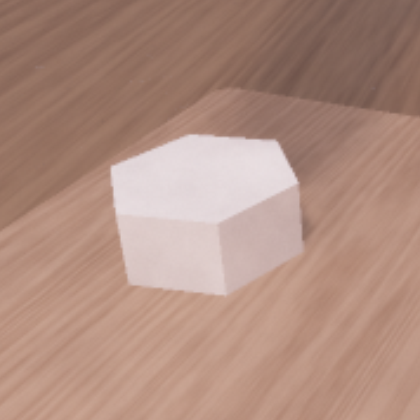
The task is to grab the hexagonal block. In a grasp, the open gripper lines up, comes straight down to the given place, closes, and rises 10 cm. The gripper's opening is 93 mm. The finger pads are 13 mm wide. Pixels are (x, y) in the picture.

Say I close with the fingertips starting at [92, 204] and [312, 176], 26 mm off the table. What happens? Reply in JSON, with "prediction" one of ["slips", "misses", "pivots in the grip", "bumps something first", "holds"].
{"prediction": "holds"}
